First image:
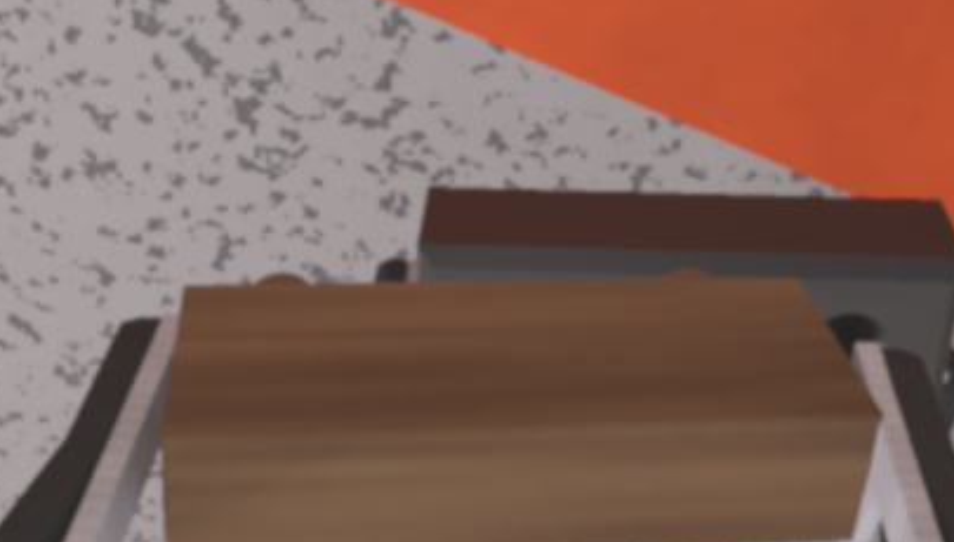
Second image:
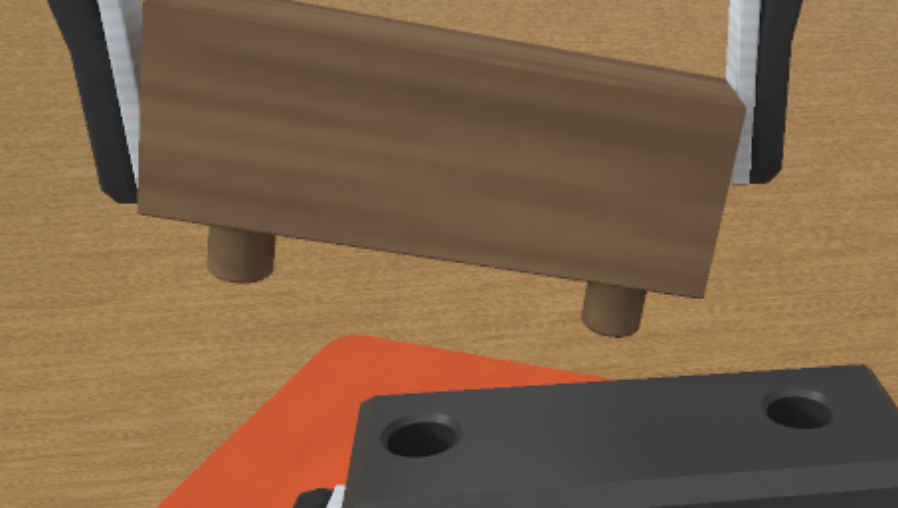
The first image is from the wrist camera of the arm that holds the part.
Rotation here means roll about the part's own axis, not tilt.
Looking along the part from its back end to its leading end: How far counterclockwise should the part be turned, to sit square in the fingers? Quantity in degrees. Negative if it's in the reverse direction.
3

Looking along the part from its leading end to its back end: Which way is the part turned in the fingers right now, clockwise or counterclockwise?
Counterclockwise
